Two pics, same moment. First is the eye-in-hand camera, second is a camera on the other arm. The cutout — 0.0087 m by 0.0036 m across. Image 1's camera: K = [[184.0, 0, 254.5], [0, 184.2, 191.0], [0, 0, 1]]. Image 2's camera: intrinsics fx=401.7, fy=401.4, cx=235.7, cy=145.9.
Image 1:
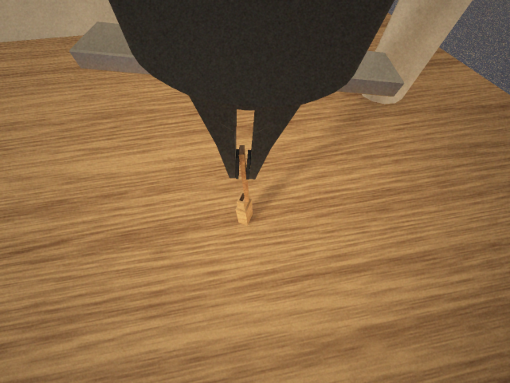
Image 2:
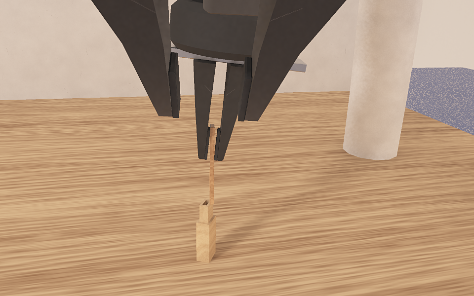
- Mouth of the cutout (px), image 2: [206, 202]
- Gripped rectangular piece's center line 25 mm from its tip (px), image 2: [211, 173]
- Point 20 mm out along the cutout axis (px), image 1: [240, 185]

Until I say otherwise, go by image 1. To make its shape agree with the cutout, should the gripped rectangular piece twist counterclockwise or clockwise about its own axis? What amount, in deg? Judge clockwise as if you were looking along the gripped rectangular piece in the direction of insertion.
Unclear from this view: probably between 30° clockwise and 0°. I'd look again from closer, or from another side.

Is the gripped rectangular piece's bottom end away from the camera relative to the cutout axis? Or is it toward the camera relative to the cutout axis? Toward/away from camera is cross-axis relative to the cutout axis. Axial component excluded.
Toward

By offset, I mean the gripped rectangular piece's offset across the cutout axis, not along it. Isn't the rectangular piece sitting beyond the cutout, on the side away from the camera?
No
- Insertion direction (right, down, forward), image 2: [-0.03, 0.94, 0.35]
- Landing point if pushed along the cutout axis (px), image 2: [211, 203]
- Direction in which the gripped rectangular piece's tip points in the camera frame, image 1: [0.01, 0.51, 0.86]
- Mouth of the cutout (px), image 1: [242, 197]
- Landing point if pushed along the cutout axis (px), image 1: [246, 198]

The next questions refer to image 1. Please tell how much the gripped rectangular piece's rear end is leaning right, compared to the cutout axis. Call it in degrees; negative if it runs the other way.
0

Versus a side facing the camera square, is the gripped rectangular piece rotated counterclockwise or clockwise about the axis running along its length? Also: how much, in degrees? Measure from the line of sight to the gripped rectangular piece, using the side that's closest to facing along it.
Unclear from this view: somewhere between 19° clockwise and 11° counterclockwise. A closer look or another angle would help.
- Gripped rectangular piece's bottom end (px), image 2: [211, 202]
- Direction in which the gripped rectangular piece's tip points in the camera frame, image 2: [-0.03, 0.94, 0.35]

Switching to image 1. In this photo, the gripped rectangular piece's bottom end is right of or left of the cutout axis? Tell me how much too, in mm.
Right, 3.9 mm

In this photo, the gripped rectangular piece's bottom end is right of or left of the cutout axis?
Right
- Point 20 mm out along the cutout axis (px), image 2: [206, 180]
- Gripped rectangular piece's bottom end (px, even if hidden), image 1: [246, 197]
